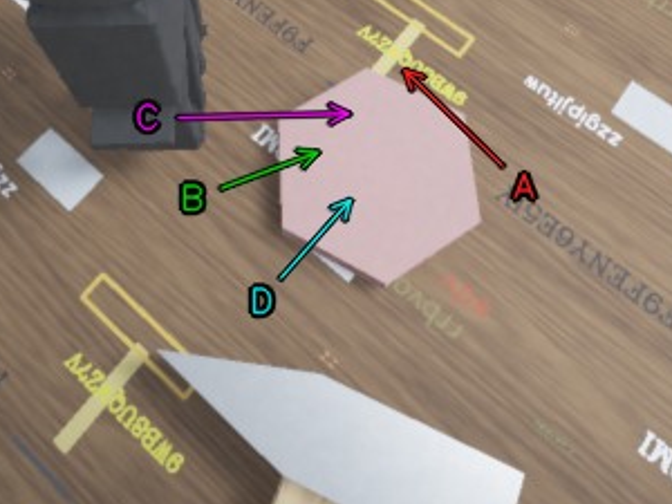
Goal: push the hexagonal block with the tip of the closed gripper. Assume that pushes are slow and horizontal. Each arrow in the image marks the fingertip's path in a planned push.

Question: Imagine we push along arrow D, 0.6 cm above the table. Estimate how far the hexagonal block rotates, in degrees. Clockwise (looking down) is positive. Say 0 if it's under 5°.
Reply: 0
